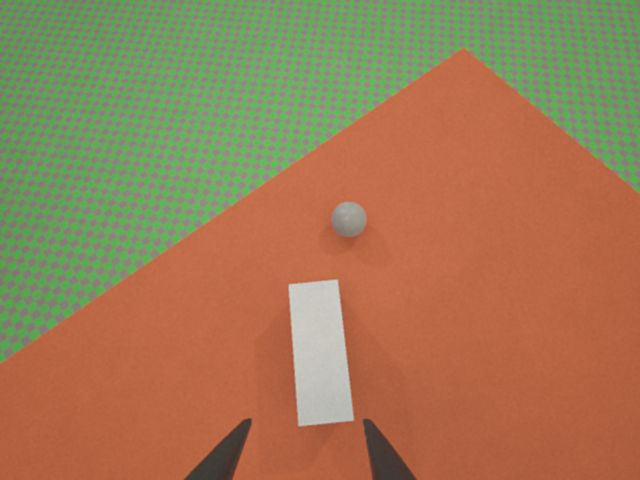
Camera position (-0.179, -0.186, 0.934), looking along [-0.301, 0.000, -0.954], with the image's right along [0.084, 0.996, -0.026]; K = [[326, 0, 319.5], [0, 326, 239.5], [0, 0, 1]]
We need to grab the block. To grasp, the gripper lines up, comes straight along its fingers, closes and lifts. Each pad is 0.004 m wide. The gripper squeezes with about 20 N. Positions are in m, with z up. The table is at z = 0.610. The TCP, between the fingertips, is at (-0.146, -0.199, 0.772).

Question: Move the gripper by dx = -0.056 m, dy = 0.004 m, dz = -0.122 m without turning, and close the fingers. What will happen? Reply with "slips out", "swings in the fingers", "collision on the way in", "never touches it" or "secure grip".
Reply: secure grip

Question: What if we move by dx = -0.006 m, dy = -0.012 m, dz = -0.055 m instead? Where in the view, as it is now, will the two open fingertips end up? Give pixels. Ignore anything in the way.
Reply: (253, 391) and (333, 391)

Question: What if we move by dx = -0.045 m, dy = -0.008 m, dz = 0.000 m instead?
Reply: (234, 319) and (335, 318)

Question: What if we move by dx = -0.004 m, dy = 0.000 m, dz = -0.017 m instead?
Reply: (259, 404) and (358, 404)
